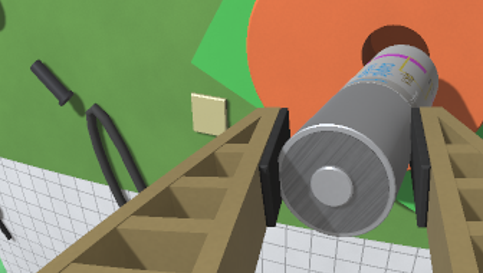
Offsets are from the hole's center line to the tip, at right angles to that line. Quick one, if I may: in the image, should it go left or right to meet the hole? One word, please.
left

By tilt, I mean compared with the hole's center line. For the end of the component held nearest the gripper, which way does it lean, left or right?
left

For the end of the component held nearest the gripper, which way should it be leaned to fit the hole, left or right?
right

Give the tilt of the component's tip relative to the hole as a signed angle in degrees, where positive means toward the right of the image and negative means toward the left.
+6°

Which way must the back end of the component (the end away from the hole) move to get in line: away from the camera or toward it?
Away from the camera

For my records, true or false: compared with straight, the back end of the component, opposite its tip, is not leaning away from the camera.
True
